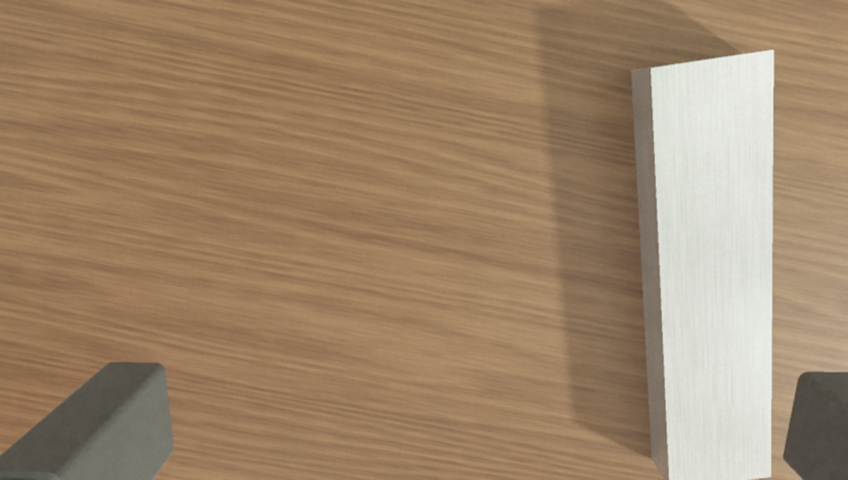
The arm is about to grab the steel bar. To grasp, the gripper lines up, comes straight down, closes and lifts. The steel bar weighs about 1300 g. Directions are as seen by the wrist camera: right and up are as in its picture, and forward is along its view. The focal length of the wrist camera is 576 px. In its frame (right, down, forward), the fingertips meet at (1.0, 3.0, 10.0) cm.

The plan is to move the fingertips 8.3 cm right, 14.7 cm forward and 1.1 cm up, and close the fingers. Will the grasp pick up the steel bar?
Yes.

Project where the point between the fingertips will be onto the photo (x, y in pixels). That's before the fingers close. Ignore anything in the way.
(640, 284)

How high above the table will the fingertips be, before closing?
0.8 cm
